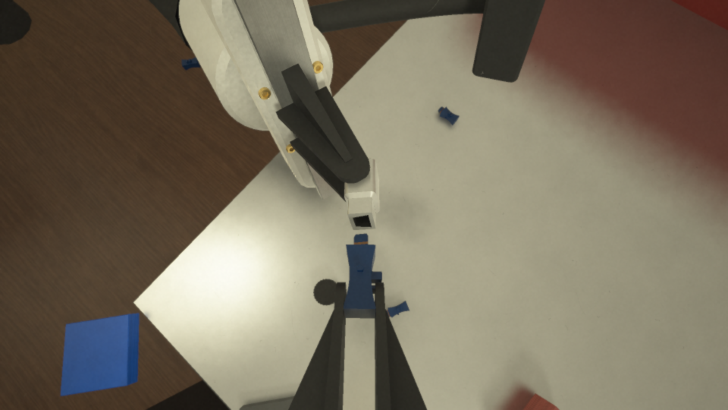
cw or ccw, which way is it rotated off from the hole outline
cw

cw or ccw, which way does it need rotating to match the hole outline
ccw

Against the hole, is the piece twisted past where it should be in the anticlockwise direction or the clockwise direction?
clockwise
